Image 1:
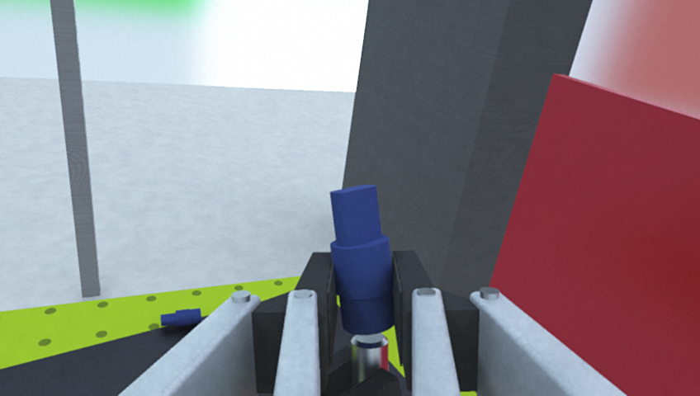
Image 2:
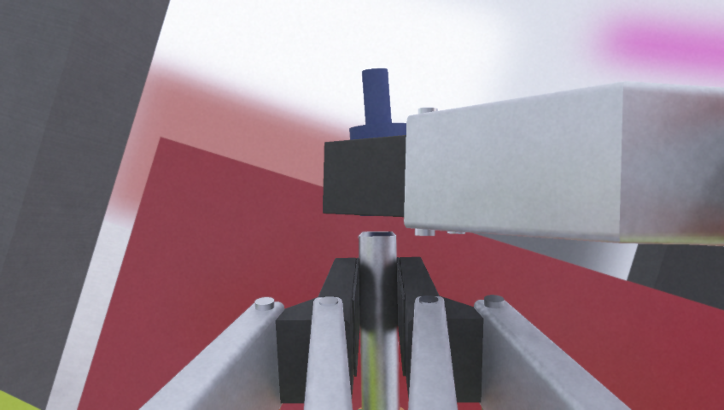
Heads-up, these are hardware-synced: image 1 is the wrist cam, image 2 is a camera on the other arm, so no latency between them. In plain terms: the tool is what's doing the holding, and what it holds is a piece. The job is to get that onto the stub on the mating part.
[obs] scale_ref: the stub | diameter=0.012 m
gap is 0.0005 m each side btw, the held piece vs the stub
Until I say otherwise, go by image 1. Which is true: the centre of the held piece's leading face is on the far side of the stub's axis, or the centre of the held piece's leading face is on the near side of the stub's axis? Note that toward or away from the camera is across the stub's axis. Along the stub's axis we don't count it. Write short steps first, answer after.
Image 1: leading end at (369, 324), stub at (369, 336)
Image 2: leading end at (384, 213), stub at (377, 231)
Let g be the gap along the axis, d the offset away from image 1's camera, and s the offset to the right in image 1
s ≈ -0.1 mm
In image 1 it looks 3.8 mm out along the axis: 0.91 g + 0.41 d = 3.8
In image 2 it looks 2.5 mm across the axis (right is positive): -0.8 d + 0.6 s = 2.5
Solving: g = 5.6 mm, d = -3.2 mm
Final answer: near side

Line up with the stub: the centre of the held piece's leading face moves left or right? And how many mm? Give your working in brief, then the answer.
Leading end at (369, 324), stub at (369, 336)
Gap along the axis ≈ 5.7 mm
Pushed straight on, it lands at (369, 341)
Its miss has a component of 0.2 px left
Scale that way ≈ 3.13 px/mm
Offset = 0.2 / 3.13 = 0.1 mm
Final answer: right, 0.1 mm
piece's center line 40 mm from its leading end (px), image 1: (354, 199)
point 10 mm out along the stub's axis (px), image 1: (369, 307)
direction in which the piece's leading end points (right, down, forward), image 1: [0.12, 0.98, 0.14]
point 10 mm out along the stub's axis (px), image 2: (376, 200)
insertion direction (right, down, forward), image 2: [0.02, 1.00, -0.03]
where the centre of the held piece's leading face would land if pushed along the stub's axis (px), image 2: (385, 231)

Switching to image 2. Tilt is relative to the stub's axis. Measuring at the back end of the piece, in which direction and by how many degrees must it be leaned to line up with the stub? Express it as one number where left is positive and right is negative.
-3°

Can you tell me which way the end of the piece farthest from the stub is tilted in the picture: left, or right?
Left
